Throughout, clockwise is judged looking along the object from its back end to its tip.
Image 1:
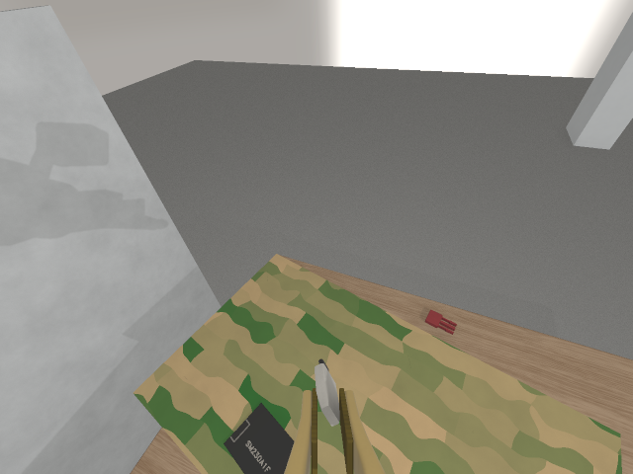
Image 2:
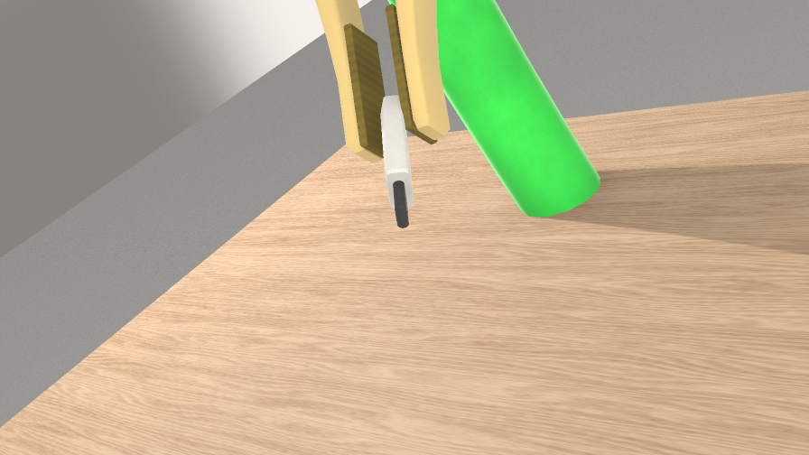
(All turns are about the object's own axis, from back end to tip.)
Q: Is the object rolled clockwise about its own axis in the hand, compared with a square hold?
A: No

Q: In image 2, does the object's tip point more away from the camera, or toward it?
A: Toward

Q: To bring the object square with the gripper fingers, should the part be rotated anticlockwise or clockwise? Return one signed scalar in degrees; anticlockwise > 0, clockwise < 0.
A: -27
